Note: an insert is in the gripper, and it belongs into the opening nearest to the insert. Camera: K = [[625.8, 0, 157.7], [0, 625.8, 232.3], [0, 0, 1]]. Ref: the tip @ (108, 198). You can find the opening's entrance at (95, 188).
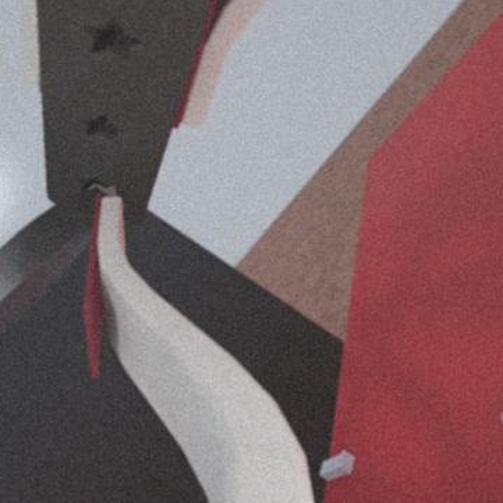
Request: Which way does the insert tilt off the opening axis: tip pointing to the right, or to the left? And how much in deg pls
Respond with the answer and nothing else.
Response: Right, 22°
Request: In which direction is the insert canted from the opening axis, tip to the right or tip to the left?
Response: Right
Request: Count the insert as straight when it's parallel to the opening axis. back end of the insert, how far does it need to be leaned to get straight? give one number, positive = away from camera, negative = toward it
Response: +28°
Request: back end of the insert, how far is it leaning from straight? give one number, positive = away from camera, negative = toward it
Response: -28°
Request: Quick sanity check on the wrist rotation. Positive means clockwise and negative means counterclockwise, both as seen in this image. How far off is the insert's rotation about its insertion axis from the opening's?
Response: 6°
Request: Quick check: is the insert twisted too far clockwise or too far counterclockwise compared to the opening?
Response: clockwise
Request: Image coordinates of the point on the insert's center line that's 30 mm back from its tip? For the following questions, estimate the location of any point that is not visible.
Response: (29, 268)
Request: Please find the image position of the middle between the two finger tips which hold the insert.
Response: (43, 227)
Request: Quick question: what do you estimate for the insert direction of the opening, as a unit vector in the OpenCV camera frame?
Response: [0.21, -0.90, 0.38]
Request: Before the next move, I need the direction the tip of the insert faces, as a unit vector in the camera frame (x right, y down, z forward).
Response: [0.44, -0.49, 0.75]
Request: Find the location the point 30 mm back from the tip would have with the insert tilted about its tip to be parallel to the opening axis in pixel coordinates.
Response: (73, 324)
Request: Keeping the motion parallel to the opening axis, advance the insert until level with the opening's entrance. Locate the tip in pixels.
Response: (110, 189)
